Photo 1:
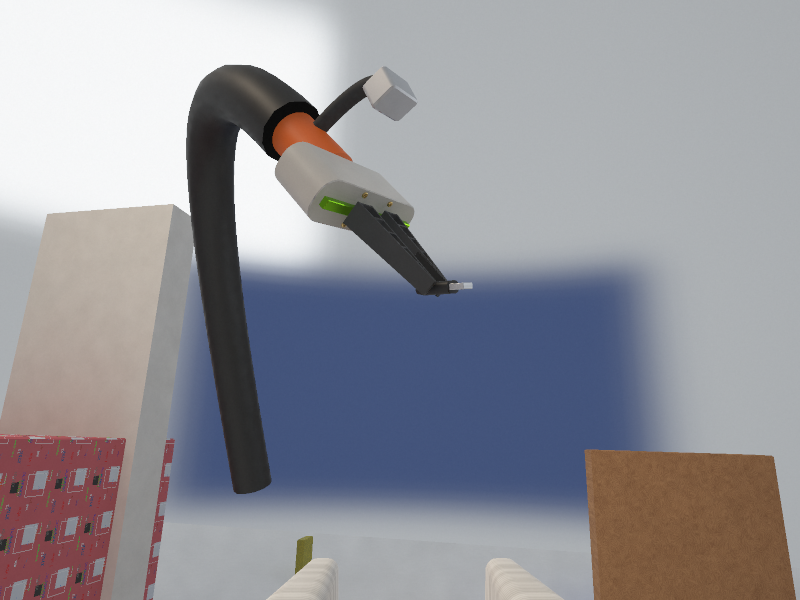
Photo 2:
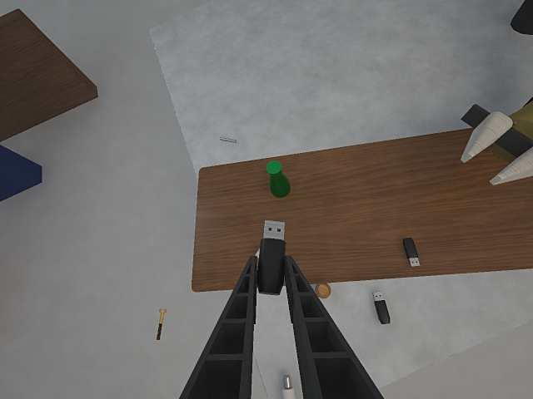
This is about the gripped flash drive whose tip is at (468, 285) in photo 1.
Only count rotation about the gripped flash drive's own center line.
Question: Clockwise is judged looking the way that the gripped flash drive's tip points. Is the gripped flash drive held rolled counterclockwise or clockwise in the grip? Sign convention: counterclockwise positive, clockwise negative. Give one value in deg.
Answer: -4.6
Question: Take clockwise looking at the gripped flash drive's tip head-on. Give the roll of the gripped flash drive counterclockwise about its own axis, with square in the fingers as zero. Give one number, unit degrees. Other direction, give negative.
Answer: 4.6
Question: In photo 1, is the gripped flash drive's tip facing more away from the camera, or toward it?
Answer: toward
